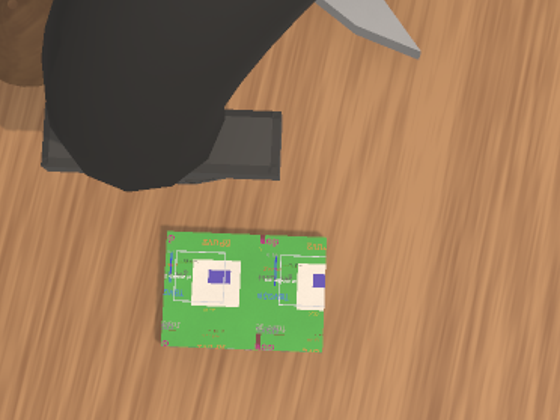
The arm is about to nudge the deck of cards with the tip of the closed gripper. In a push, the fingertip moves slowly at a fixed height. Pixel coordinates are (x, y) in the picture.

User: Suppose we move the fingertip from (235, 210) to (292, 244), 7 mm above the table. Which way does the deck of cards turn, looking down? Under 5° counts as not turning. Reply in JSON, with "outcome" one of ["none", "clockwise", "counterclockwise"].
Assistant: {"outcome": "clockwise"}
